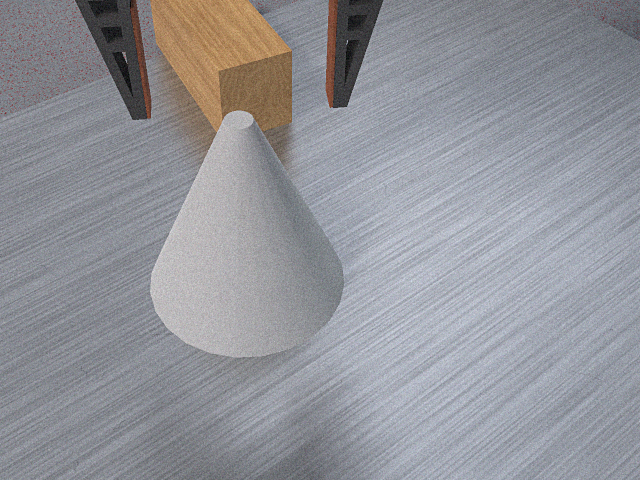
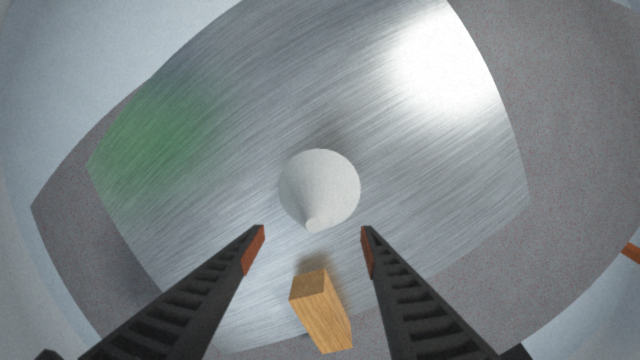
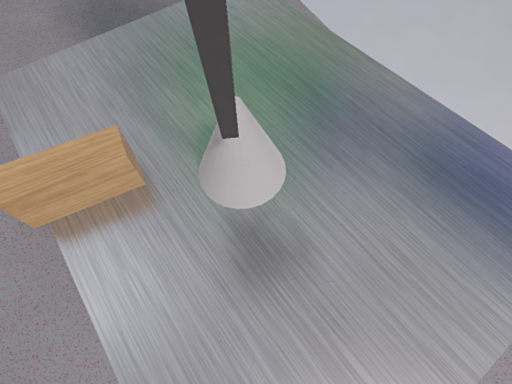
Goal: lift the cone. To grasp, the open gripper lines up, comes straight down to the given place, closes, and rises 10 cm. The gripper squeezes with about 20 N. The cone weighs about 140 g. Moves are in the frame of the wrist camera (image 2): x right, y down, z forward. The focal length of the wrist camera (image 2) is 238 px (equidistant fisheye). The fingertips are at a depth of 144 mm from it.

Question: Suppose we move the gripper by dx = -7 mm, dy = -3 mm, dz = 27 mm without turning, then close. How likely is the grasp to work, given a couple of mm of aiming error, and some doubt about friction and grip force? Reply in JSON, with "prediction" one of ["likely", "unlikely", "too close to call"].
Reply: {"prediction": "too close to call"}

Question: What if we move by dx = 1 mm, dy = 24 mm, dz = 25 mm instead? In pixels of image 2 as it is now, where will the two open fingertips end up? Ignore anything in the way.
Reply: (274, 256) and (355, 257)
